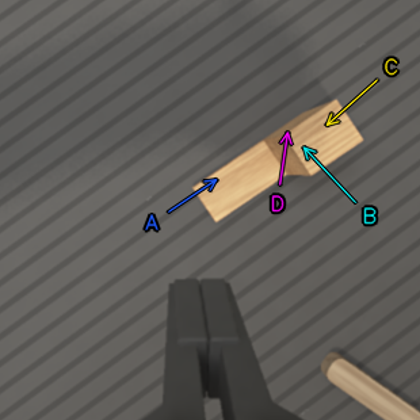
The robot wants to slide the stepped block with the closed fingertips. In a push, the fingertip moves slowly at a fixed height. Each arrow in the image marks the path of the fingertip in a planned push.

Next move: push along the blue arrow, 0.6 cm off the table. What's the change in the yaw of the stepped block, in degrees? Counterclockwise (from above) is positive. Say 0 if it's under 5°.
0
